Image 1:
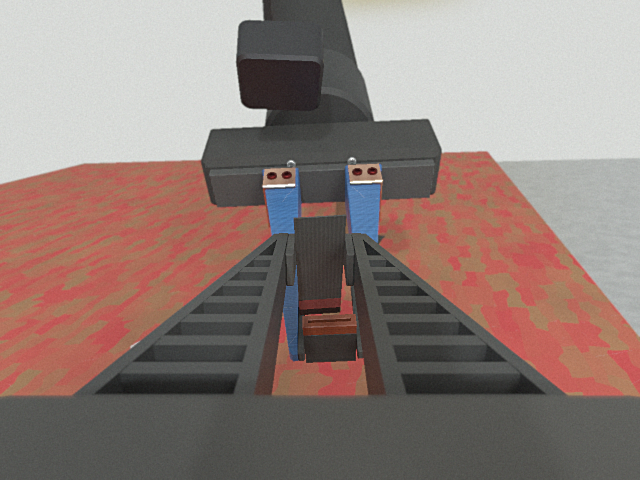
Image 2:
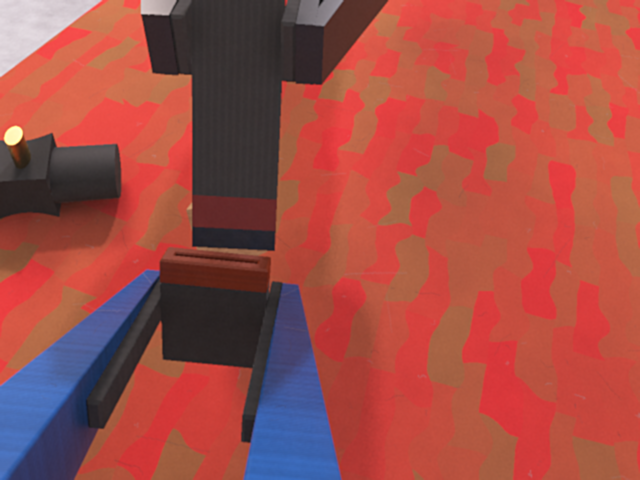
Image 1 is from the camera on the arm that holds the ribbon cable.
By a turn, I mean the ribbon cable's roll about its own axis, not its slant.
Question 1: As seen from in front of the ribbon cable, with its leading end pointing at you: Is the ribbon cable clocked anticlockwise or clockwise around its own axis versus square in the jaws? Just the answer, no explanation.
Clockwise
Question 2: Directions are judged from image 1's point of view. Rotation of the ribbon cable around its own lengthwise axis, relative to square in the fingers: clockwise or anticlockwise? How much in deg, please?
5° anticlockwise
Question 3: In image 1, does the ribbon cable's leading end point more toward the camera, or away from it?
Away
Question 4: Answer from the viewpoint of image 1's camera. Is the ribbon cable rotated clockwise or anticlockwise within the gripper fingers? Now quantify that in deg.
5° anticlockwise
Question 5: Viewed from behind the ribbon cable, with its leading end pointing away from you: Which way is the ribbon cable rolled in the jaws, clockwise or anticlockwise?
Anticlockwise
